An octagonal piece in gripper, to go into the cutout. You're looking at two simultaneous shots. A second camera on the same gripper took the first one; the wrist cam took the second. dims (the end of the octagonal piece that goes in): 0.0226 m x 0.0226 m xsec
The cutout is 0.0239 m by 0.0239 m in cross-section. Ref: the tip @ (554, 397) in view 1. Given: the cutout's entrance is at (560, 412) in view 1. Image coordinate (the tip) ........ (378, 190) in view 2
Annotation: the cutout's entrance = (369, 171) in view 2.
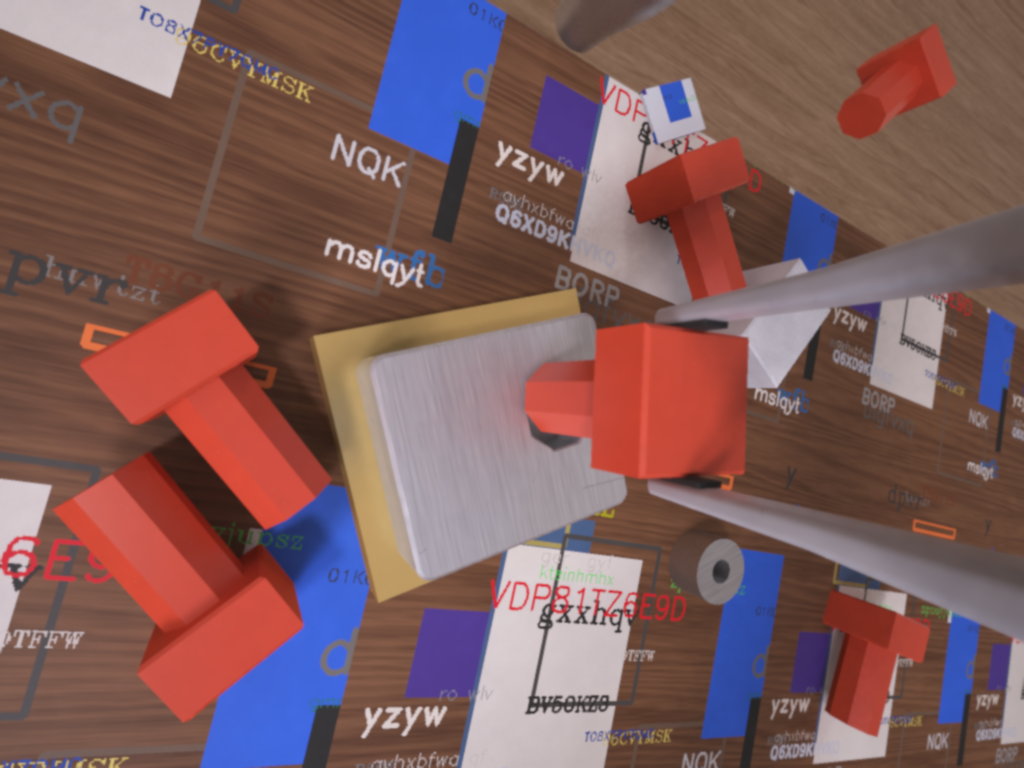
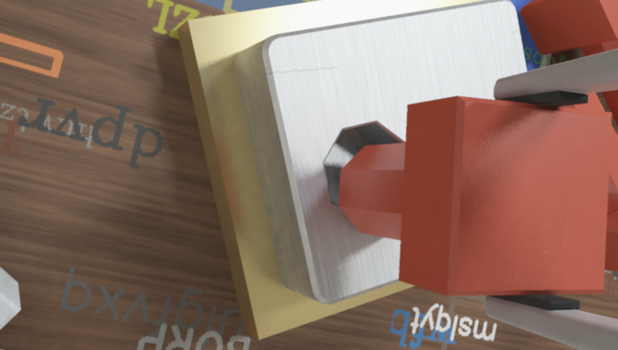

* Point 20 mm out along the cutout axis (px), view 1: (594, 415)
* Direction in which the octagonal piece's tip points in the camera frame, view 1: [-0.48, 0.00, 0.88]
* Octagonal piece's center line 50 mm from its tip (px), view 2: (496, 197)
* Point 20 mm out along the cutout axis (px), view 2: (409, 171)
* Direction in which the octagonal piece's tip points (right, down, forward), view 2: [-0.36, -0.01, 0.93]
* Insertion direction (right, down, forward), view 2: [-0.40, 0.00, 0.92]
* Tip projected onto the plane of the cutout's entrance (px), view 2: (377, 190)
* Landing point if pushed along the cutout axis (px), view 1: (553, 397)

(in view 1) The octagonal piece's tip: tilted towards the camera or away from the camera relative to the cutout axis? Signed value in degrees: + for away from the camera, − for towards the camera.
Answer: -2

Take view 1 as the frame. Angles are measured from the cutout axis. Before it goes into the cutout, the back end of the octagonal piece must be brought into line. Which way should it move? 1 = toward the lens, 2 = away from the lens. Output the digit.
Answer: 1

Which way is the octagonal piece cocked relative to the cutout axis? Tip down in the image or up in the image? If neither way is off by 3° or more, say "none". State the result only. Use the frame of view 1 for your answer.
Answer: none

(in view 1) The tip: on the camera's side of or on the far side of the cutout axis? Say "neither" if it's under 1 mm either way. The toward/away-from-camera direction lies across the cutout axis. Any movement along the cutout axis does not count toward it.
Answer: Camera's side

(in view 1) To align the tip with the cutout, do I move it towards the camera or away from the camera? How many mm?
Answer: Away, 3.0 mm

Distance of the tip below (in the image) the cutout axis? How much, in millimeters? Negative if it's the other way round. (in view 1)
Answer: -4.7

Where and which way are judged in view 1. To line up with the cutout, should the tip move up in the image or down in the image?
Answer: Down

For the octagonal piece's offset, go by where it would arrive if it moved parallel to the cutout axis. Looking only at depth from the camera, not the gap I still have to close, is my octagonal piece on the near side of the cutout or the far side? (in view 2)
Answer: It's on the far side.

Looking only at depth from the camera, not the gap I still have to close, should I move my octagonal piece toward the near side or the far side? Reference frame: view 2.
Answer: Toward the near side.
